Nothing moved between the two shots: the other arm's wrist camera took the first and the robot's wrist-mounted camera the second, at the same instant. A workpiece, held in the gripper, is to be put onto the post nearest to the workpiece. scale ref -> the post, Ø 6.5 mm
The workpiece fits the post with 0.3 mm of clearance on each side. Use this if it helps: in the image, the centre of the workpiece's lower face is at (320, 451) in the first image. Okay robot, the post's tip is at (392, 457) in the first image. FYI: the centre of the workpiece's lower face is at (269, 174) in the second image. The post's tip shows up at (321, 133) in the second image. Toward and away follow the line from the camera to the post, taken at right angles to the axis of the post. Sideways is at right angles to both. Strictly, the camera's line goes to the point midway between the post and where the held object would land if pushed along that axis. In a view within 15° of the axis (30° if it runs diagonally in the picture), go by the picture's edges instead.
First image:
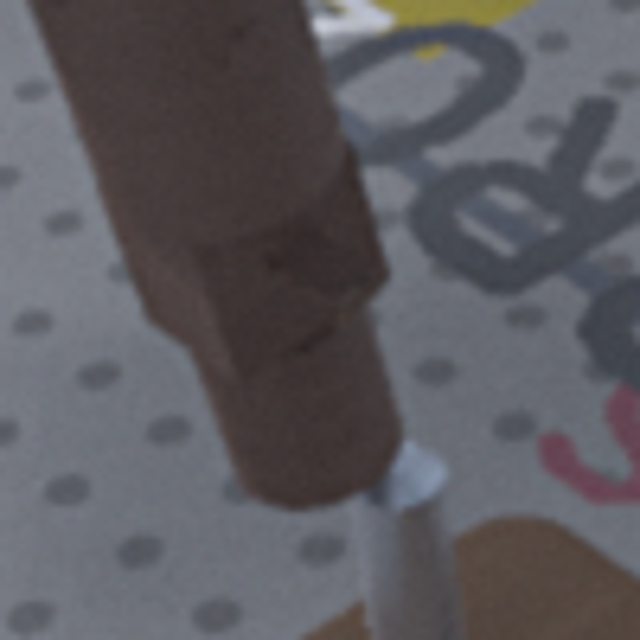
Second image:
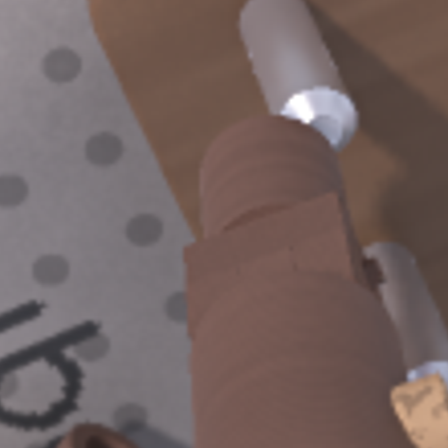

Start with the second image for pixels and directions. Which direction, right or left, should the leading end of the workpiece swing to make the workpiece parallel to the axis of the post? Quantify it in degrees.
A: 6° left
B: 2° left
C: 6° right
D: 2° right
A
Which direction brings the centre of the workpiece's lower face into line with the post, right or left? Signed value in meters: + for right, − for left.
0.0050
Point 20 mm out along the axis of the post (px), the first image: (355, 208)
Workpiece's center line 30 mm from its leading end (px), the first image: (190, 64)
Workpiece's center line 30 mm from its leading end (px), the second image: (305, 427)
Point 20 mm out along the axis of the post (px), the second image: (381, 277)
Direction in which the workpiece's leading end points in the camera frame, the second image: [0.01, -0.39, 0.92]
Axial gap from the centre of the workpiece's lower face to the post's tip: 0.0034 m
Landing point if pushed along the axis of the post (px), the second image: (261, 152)
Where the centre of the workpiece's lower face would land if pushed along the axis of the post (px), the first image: (326, 490)
